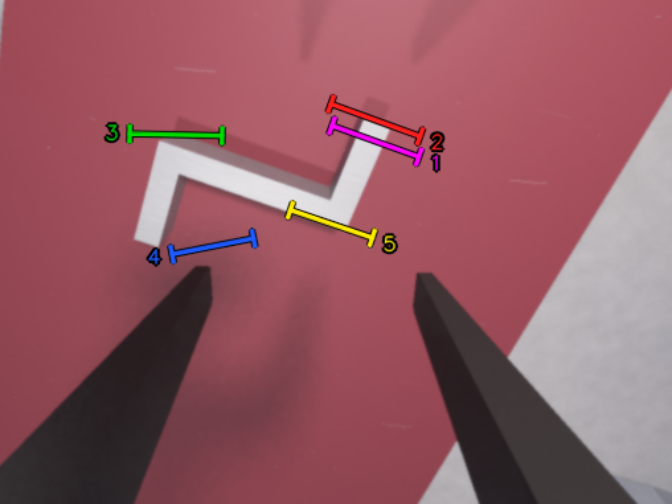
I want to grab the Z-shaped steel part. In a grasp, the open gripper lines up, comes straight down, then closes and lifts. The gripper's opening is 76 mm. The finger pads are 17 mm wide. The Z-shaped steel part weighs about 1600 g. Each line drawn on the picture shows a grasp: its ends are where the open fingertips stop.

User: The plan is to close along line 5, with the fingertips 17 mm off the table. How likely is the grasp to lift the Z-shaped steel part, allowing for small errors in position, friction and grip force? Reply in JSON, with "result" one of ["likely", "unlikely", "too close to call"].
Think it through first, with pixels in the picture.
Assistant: Open fingertips: (290, 210) and (372, 237)
Way in: a finger hits the Z-shaped steel part at (291, 212).
Answer: {"result": "unlikely"}
